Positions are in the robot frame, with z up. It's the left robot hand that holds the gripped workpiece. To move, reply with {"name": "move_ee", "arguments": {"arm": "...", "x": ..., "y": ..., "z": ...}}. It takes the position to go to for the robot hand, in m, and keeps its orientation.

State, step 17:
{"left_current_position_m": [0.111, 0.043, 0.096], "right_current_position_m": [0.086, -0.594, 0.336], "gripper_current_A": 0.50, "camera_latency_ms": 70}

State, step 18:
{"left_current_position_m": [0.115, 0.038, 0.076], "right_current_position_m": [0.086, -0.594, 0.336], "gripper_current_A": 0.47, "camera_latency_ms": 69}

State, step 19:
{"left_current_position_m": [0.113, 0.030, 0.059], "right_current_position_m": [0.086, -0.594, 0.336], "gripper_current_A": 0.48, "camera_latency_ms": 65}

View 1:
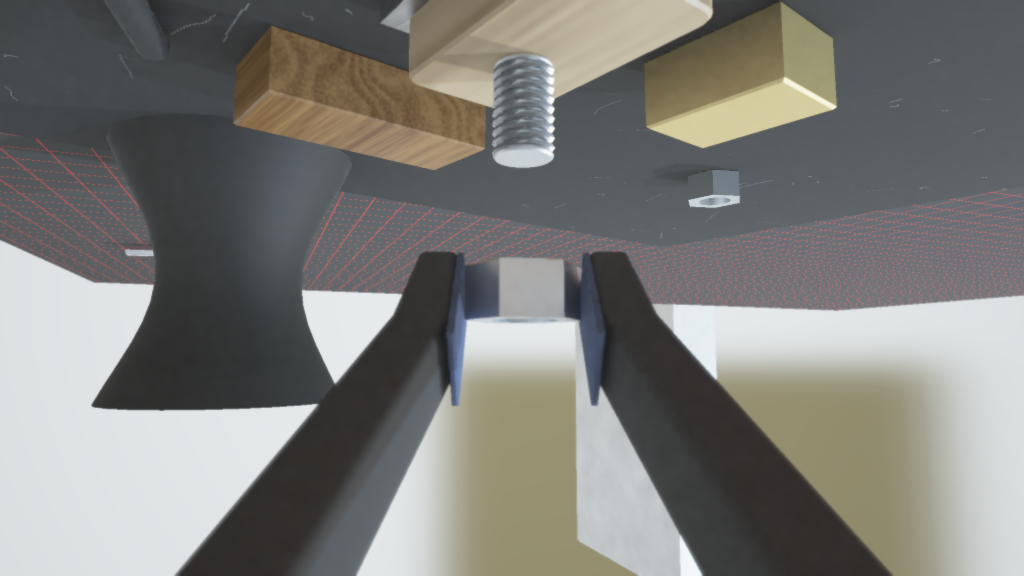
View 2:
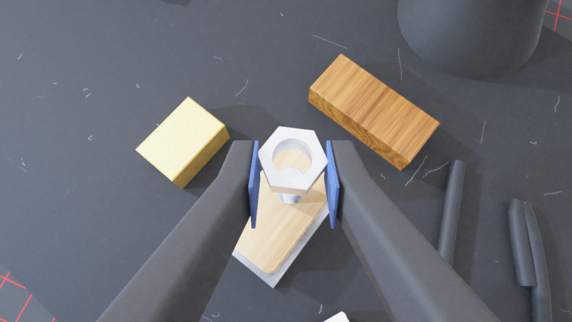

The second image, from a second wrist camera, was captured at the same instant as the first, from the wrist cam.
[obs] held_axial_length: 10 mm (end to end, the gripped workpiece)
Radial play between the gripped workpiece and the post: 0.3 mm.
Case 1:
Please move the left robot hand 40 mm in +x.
{"name": "move_ee", "arguments": {"arm": "left", "x": 0.153, "y": 0.030, "z": 0.059}}

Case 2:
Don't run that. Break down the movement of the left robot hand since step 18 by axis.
[-0.002, -0.008, -0.017]
